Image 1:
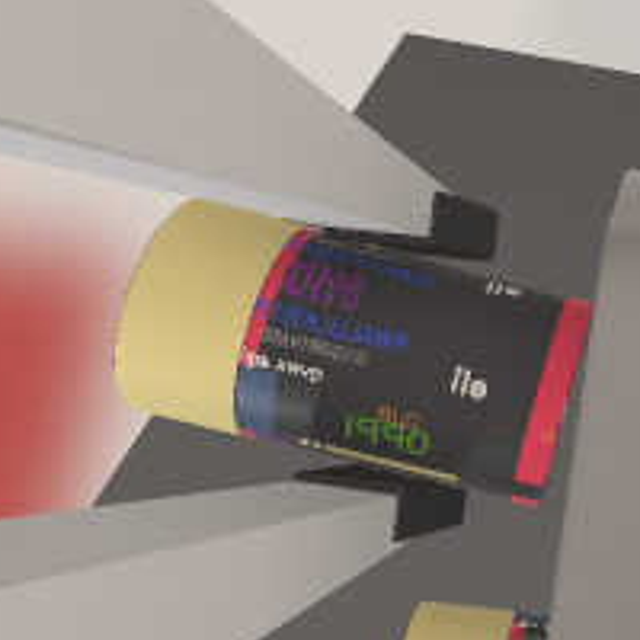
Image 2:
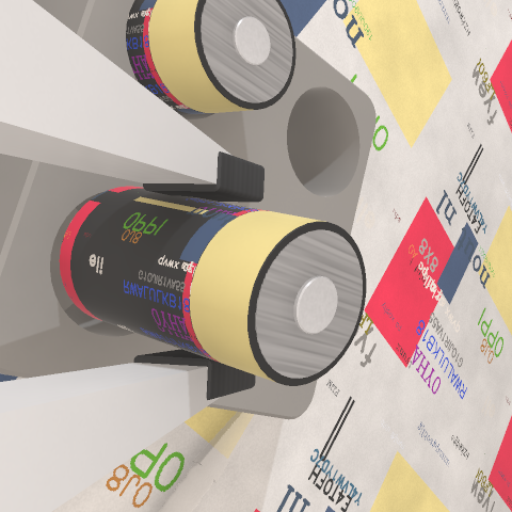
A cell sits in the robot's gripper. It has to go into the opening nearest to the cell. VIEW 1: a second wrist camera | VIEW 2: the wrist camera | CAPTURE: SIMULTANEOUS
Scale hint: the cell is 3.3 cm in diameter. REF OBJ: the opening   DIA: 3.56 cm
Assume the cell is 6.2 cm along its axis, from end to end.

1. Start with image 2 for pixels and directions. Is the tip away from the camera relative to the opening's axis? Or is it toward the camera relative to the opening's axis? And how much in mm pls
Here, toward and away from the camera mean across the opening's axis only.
0.7 mm toward
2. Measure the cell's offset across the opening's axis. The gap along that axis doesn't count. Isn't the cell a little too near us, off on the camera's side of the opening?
Yes
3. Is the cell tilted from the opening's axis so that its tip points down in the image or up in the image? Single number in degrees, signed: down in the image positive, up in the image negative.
-6.9
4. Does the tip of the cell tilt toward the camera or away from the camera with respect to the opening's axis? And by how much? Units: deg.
0.7° away
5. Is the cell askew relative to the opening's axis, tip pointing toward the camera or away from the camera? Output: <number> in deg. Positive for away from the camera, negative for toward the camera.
0.7
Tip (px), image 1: [569, 405]
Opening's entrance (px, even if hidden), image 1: [586, 393]
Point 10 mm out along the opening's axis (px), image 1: [523, 384]
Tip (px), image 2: [126, 254]
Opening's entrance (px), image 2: [122, 263]
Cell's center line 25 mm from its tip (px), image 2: [194, 272]
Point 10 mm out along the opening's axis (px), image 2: [148, 265]
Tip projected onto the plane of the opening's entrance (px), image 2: [120, 253]
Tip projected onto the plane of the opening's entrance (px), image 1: [584, 407]
